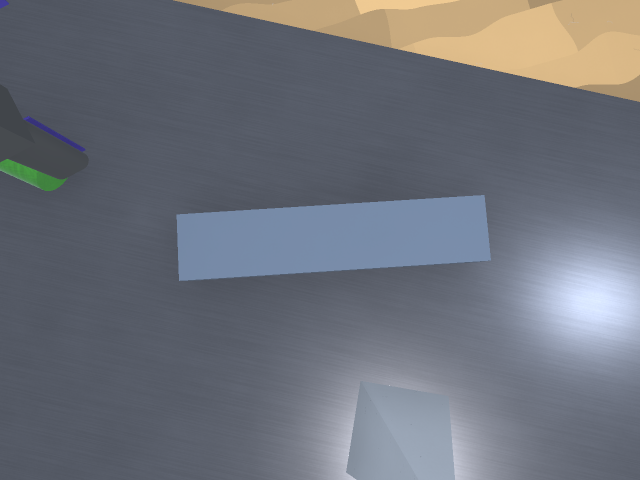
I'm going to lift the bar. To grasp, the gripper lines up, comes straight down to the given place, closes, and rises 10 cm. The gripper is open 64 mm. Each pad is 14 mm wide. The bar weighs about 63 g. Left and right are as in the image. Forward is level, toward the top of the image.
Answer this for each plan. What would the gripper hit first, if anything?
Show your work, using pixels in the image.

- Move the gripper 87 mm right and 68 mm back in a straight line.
Path of the gripper's tip: (29, 83) to (261, 265)
Height above the table: 51 mm to 51 mm
Nothing is in the way.
Answer: Nothing
